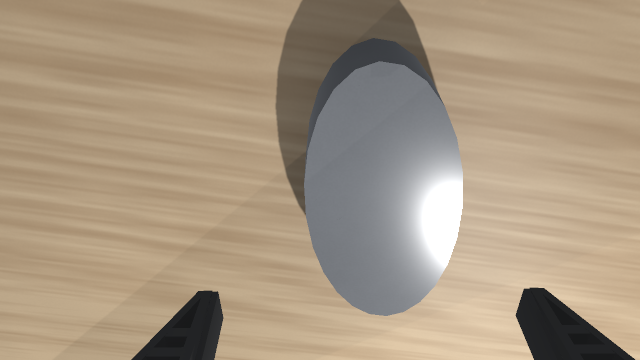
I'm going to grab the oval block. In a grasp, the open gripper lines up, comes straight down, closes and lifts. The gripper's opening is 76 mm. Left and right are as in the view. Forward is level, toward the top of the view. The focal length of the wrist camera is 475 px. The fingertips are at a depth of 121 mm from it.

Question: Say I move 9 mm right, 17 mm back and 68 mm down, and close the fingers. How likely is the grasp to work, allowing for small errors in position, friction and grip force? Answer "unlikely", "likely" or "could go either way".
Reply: likely

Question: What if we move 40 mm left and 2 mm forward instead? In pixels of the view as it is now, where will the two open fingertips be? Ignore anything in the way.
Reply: (63, 296) and (362, 293)

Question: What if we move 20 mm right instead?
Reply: (297, 304) and (596, 301)

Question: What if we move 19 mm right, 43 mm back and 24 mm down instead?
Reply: (302, 334) and (521, 332)
